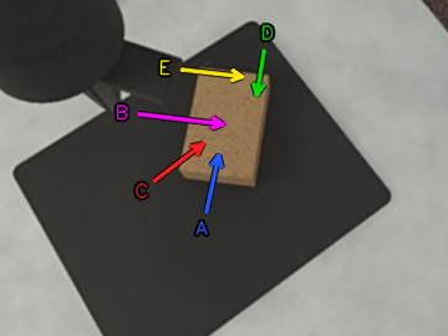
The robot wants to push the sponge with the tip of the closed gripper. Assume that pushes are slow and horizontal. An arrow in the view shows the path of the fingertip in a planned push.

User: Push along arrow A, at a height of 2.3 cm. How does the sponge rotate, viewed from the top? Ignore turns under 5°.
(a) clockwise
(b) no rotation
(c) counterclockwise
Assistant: b
